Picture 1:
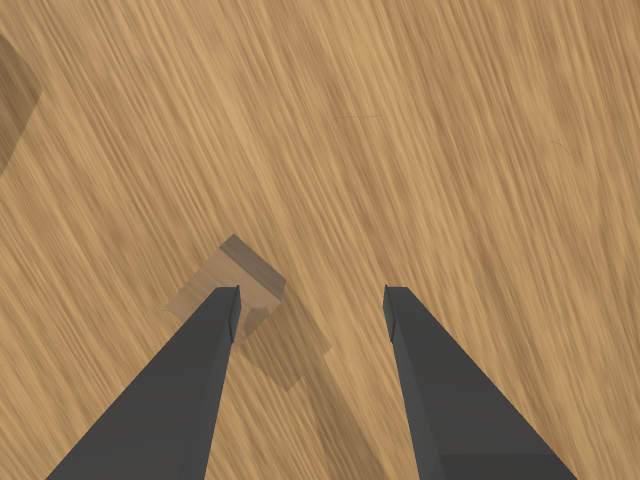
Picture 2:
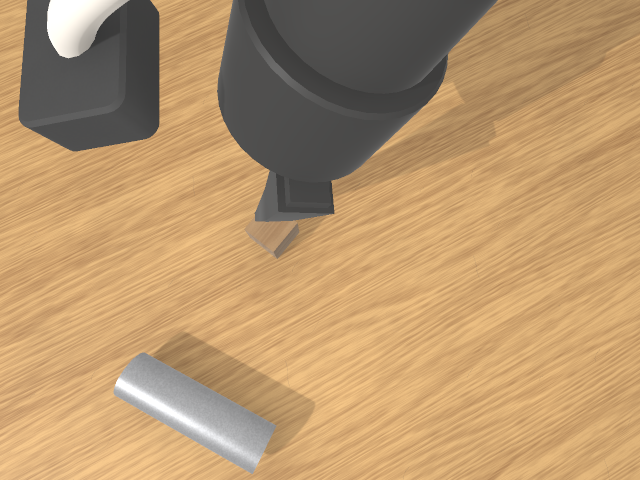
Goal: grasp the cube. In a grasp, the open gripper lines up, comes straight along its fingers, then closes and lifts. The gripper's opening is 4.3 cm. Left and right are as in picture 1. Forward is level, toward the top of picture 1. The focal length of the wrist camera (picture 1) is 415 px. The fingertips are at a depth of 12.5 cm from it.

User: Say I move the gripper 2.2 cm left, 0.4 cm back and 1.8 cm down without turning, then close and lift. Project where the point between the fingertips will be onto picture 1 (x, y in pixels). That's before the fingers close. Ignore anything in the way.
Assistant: [246, 289]

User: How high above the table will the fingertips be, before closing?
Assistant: 1.7 cm

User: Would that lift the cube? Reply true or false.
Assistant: false
